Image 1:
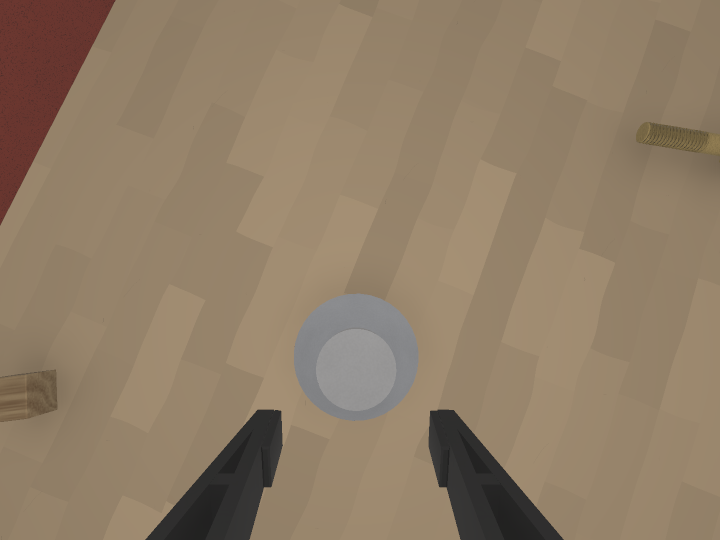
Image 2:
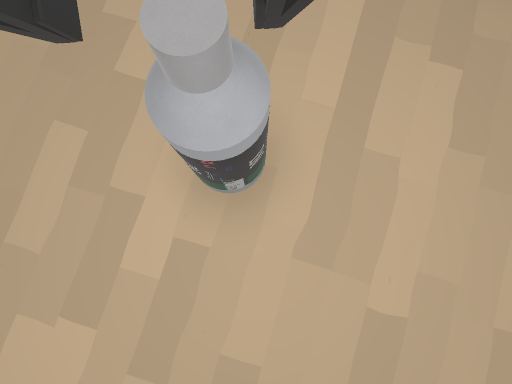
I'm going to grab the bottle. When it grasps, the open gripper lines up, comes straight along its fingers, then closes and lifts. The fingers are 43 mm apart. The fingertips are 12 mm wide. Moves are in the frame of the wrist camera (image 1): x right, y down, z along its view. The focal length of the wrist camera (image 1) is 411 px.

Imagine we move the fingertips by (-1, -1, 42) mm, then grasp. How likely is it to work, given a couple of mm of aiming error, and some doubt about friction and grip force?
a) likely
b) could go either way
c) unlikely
b

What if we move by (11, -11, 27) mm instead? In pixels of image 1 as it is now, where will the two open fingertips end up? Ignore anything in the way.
(326, 367) and (446, 367)

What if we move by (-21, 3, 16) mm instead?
(226, 418) and (356, 418)

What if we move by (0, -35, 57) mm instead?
(307, 294) and (406, 295)

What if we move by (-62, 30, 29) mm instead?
(126, 479) and (245, 479)

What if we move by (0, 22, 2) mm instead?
(283, 498) and (427, 498)

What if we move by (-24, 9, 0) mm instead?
(201, 459) and (348, 459)

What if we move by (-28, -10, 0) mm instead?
(188, 392) and (335, 392)
